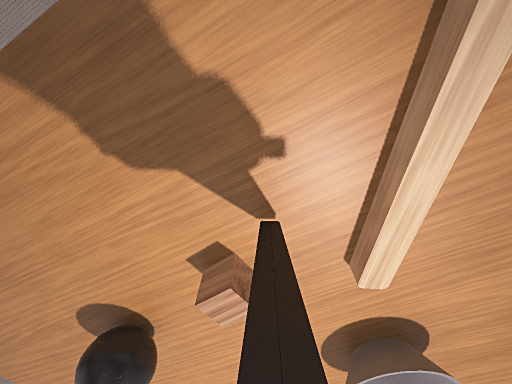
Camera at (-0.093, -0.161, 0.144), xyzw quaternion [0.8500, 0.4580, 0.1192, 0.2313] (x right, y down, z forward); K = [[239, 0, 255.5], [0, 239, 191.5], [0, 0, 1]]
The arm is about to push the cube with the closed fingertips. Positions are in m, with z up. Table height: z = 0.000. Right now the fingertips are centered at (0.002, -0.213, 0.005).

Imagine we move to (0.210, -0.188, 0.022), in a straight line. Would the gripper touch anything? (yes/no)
yes
